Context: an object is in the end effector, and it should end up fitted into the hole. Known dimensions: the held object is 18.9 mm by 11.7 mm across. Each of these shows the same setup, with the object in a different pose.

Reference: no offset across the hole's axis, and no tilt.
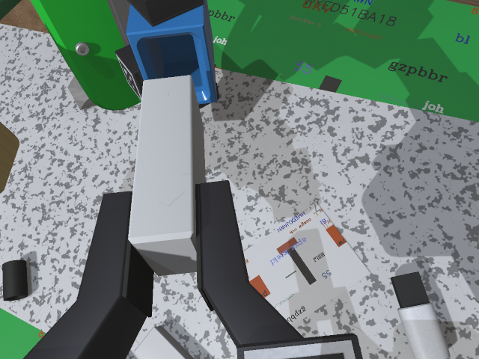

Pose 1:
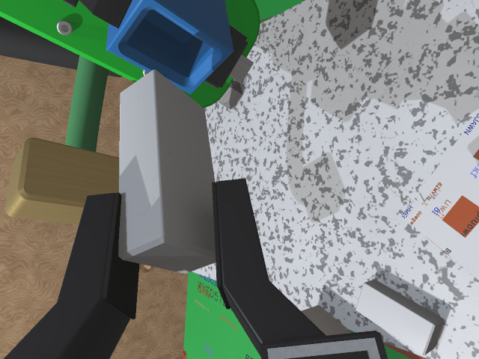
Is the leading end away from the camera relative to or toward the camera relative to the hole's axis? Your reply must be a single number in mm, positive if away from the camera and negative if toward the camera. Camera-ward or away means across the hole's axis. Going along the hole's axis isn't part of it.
5.0

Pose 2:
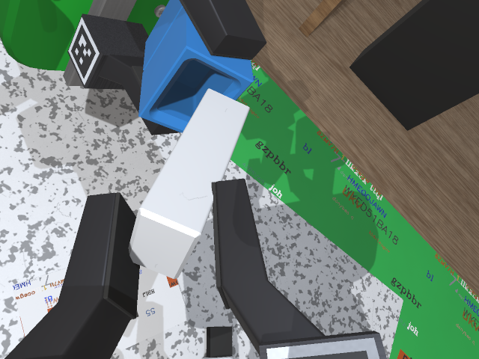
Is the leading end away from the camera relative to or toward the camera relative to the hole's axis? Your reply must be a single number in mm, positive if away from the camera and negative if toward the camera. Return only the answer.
5.0

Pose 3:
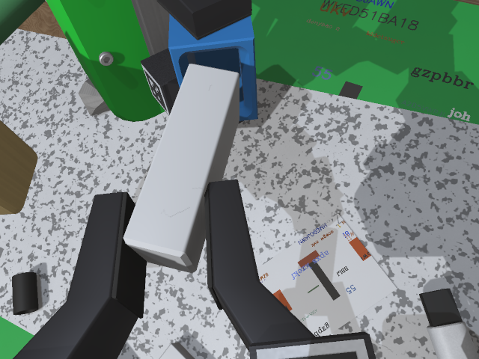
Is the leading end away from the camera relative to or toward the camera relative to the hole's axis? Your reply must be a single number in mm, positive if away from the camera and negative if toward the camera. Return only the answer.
-1.8

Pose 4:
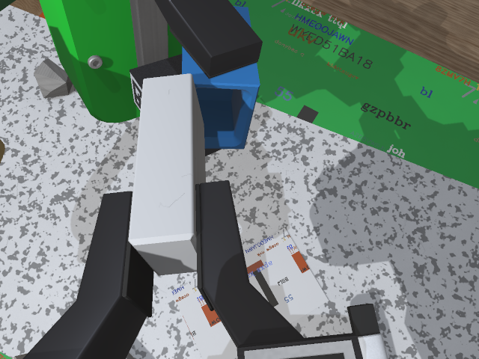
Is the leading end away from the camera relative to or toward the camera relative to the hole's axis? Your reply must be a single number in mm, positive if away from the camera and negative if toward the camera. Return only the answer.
-7.3

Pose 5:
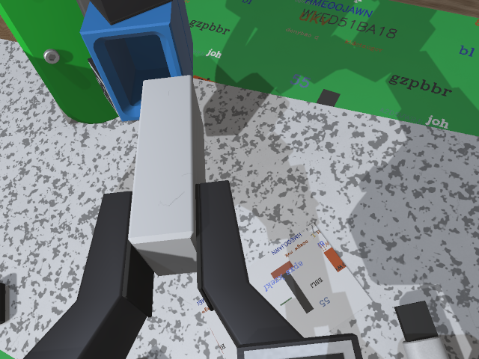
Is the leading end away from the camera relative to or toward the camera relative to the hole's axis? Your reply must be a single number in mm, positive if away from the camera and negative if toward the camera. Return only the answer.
6.1

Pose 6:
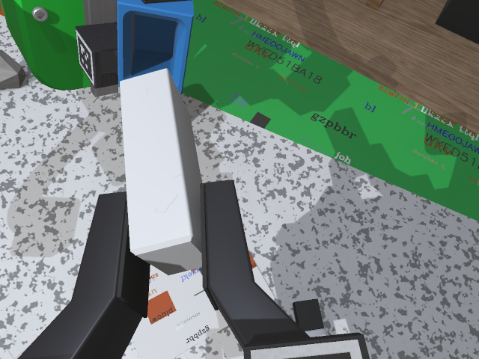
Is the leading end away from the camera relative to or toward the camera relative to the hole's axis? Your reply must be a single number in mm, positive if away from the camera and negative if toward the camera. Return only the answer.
-0.6

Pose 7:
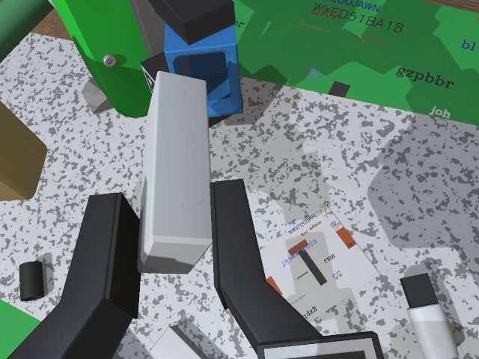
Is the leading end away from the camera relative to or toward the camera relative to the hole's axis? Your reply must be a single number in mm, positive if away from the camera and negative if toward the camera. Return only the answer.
-6.9
